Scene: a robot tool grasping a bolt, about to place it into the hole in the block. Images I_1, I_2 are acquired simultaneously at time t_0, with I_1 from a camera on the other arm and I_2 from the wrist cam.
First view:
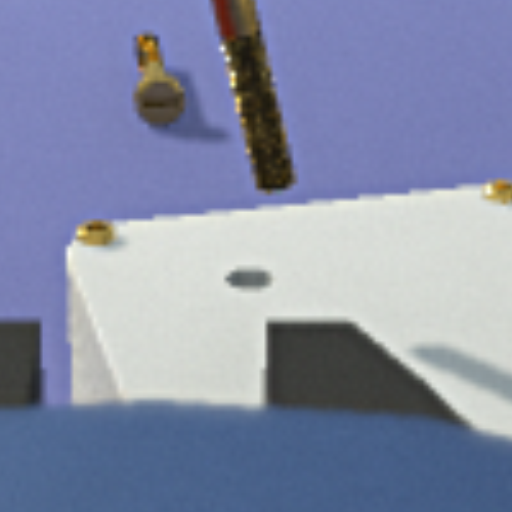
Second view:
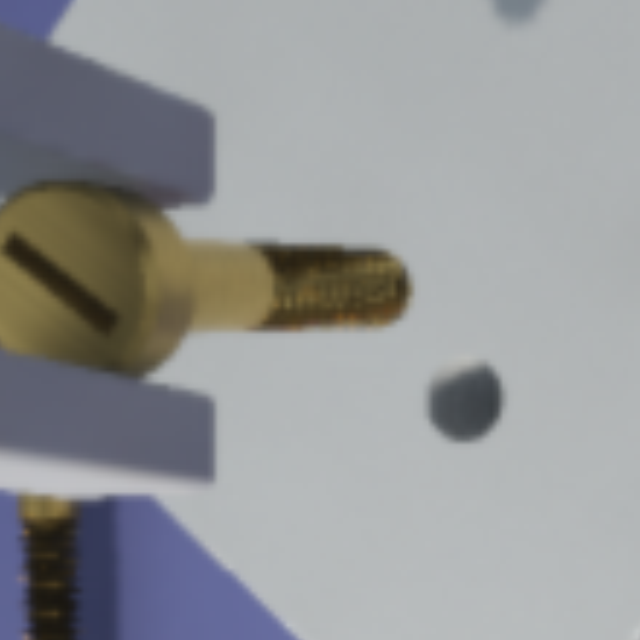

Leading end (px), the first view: x=276, y=184
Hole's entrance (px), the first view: x=249, y=278
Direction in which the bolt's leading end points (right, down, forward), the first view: [0.24, 0.91, 0.33]
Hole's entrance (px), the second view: x=464, y=399
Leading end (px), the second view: x=376, y=288
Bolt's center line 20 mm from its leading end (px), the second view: x=253, y=286
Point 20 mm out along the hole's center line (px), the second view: x=327, y=364
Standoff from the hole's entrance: 17 mm
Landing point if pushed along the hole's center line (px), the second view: x=489, y=325
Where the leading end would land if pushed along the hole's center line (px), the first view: x=274, y=294

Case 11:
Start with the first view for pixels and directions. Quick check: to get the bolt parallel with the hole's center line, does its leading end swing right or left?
Left

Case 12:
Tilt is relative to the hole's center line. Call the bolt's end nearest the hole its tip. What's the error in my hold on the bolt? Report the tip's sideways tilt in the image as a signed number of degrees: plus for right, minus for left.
13°

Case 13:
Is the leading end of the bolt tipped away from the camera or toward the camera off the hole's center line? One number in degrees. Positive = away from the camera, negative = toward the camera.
+1

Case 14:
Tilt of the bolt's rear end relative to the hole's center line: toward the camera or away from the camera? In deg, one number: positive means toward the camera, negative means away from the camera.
+1

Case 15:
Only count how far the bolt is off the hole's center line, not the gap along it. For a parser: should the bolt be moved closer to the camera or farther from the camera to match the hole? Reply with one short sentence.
It should be moved farther from the camera.

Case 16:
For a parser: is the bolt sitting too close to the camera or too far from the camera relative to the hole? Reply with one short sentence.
It is too close to the camera.

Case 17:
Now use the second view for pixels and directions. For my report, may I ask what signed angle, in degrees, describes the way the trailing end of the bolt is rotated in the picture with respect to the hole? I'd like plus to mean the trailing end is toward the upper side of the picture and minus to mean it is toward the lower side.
-7°

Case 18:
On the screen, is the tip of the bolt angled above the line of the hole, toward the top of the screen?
Yes
